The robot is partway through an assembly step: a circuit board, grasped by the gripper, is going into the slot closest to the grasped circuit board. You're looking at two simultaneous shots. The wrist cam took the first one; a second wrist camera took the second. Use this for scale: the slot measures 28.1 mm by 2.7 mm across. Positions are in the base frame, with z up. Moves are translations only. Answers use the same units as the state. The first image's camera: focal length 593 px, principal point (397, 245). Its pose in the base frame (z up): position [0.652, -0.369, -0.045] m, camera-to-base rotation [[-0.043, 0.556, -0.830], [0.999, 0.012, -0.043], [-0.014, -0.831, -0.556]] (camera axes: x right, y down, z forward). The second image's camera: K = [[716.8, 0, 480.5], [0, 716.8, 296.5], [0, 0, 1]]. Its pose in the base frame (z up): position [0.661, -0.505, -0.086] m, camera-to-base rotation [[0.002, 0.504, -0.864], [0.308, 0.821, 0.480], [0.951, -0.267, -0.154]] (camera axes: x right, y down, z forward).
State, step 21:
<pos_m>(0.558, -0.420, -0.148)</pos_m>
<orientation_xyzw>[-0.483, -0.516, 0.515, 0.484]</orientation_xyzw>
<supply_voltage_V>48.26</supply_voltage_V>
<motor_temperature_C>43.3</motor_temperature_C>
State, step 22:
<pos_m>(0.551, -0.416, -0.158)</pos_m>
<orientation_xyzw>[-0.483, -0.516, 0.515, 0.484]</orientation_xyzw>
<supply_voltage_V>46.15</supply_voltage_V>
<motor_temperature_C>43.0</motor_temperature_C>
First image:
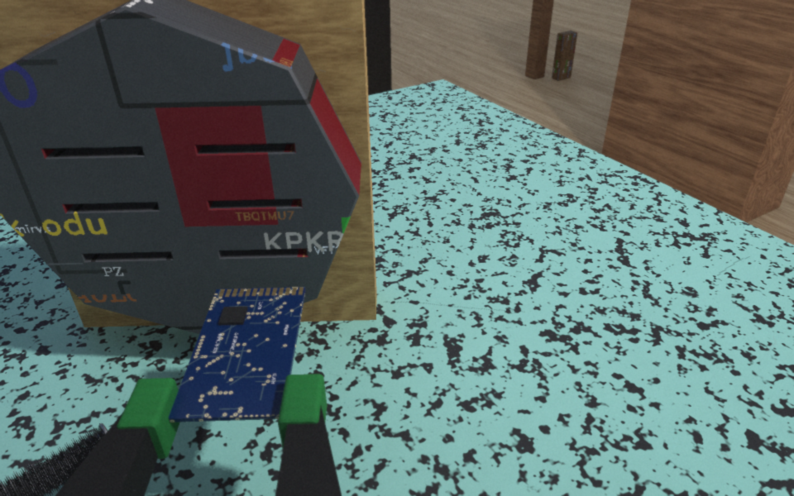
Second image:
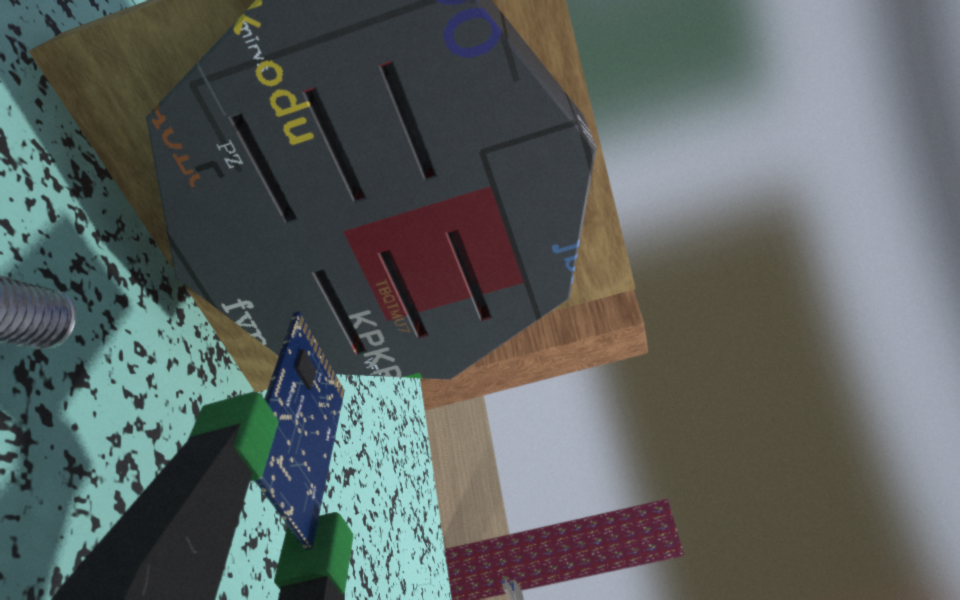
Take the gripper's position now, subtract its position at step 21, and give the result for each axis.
(-0.007, 0.004, -0.010)

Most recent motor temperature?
43.0 C

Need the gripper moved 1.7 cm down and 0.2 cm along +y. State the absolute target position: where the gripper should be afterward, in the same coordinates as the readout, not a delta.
(0.551, -0.414, -0.175)

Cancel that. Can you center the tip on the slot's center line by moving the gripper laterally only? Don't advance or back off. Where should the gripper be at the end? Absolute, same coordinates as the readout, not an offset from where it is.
(0.551, -0.417, -0.154)
